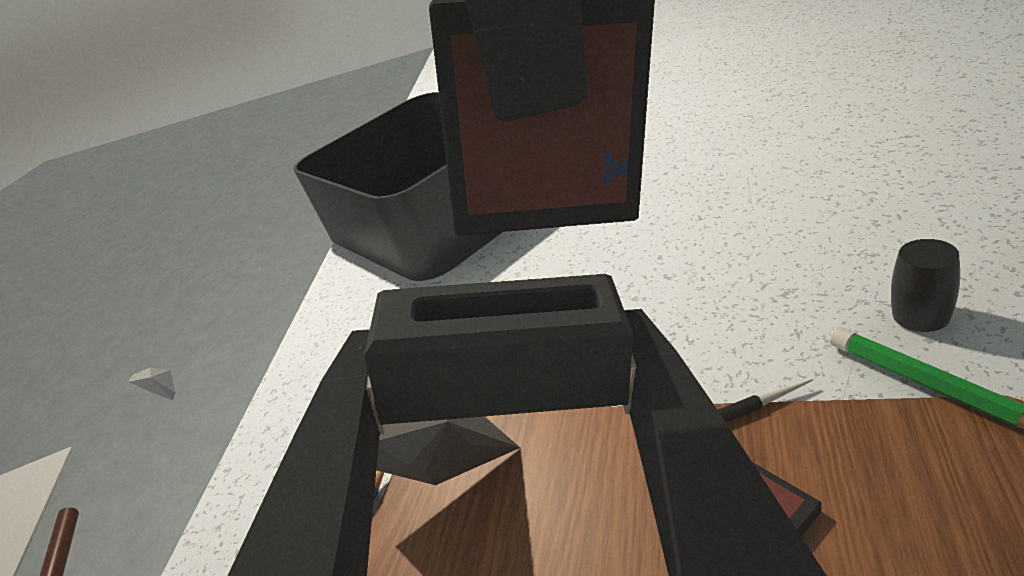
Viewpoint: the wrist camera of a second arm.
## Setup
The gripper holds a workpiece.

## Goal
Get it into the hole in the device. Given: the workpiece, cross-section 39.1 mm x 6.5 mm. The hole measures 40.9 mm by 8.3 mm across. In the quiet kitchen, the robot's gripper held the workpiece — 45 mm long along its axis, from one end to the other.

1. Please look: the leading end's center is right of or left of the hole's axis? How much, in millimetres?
right, 9.2 mm
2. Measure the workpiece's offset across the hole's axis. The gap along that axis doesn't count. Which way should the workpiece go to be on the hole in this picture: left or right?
left
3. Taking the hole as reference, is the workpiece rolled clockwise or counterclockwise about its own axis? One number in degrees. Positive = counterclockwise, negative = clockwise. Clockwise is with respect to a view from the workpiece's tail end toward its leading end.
1.3
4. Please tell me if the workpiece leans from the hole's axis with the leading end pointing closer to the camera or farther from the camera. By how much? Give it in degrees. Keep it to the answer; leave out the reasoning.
farther, 0.7°
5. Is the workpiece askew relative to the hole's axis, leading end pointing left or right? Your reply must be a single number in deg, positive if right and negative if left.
0.1
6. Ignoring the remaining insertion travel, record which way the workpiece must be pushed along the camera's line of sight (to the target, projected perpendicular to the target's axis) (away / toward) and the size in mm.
Toward, 5.9 mm
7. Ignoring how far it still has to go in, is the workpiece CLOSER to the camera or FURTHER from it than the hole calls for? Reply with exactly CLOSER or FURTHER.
FURTHER
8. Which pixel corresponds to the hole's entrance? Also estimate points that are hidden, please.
[506, 302]
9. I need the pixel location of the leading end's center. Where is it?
[545, 222]
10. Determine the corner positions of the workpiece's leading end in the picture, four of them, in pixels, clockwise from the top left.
[457, 224], [629, 210], [635, 220], [458, 235]
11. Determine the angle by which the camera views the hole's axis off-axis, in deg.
55.5°
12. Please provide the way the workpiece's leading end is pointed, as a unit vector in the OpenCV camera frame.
[0.04, 0.83, 0.56]
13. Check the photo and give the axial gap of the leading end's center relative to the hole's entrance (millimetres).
16.3 mm
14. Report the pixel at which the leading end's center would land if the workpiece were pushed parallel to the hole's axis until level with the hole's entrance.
[547, 286]
